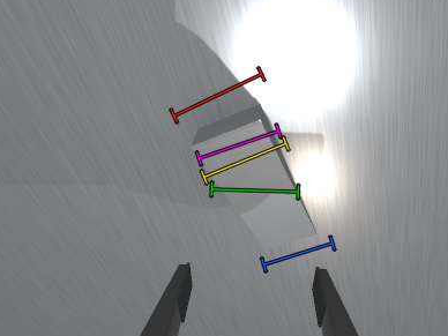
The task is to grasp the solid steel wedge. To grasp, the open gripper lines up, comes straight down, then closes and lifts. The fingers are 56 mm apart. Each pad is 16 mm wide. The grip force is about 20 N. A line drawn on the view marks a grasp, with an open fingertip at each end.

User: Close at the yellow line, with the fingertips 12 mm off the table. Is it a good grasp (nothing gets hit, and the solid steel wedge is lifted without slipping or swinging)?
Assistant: Yes
